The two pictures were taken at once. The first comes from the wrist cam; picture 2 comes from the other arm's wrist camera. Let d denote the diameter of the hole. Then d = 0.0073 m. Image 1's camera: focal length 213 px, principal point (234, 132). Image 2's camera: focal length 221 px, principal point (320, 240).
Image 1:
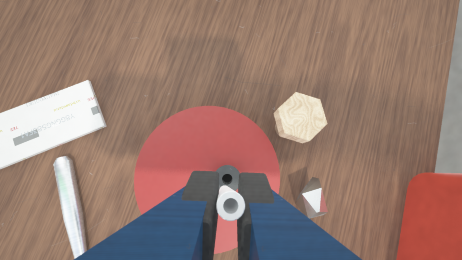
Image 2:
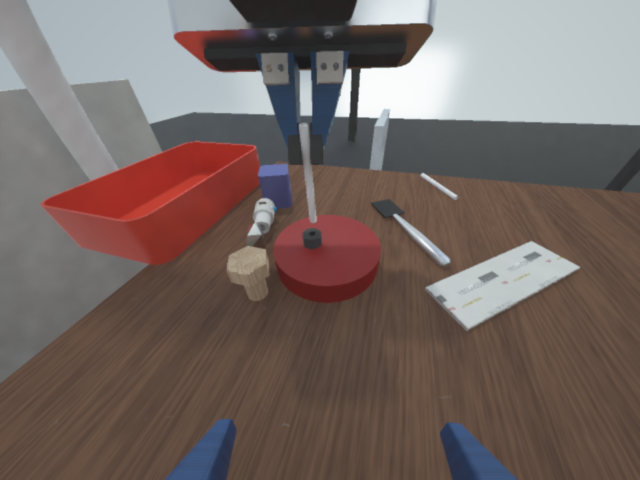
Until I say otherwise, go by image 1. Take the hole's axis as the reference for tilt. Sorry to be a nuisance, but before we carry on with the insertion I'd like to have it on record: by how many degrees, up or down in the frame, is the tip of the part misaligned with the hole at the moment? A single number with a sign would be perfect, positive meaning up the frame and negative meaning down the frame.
-4°
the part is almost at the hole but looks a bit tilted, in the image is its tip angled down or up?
its tip is angled down.
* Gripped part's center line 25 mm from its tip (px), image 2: (311, 199)
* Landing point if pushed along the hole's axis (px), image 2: (313, 229)
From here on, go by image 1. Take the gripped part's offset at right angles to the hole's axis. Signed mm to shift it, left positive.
-1.6 mm
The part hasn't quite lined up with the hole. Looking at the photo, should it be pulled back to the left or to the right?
It should be pulled back to the right.
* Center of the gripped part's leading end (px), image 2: (313, 220)
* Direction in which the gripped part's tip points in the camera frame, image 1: [-0.06, 0.23, 0.97]
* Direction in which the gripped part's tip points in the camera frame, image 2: [0.06, 0.73, 0.68]
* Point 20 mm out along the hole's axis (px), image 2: (310, 216)
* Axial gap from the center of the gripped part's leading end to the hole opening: 10.4 mm
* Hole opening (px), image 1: (227, 179)
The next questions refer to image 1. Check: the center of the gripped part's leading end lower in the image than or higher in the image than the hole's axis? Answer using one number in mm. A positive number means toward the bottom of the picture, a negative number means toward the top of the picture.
6.6
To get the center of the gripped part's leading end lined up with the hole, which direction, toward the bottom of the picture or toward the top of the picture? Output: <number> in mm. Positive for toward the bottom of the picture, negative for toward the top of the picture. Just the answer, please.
-6.6
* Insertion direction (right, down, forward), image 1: [-0.03, 0.16, 0.99]
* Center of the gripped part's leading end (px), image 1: (224, 190)
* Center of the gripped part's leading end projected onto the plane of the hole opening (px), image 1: (224, 189)
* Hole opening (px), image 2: (311, 233)
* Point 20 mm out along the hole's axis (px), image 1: (227, 180)
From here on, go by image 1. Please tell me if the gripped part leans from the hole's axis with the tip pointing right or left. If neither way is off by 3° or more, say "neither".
neither
